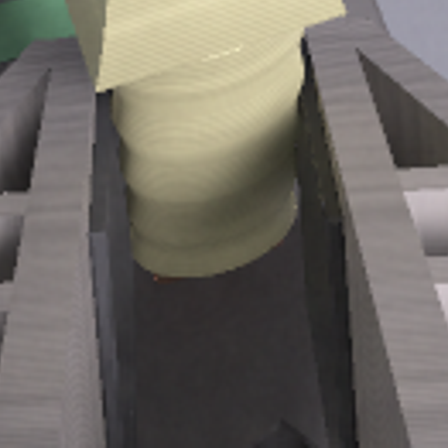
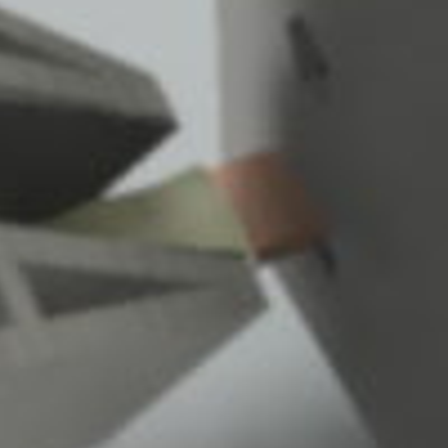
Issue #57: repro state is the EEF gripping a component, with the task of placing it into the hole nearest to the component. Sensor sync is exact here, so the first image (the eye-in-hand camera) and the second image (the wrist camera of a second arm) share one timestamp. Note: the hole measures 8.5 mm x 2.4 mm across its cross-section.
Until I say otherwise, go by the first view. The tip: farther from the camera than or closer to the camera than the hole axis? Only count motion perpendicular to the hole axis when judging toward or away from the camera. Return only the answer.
closer
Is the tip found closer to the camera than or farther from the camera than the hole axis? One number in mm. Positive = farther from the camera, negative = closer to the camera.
-3.9
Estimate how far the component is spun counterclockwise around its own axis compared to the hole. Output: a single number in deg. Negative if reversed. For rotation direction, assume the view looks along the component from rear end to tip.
1
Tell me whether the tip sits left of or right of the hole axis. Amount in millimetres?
right, 1.1 mm
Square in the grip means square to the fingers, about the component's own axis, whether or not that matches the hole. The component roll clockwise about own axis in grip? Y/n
no
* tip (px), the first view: [214, 253]
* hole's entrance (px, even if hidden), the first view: [192, 197]
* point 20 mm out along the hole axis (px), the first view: [183, 81]
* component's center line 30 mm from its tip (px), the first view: [206, 75]
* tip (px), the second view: [299, 193]
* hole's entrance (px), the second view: [308, 228]
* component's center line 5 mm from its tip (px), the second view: [235, 217]
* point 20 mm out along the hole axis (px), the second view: [51, 326]
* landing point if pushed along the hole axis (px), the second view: [307, 191]
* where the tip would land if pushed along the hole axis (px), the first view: [214, 256]
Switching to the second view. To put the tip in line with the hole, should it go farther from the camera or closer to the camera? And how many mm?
farther, 3.2 mm
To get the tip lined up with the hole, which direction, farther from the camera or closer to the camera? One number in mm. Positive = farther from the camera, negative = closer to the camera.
3.2
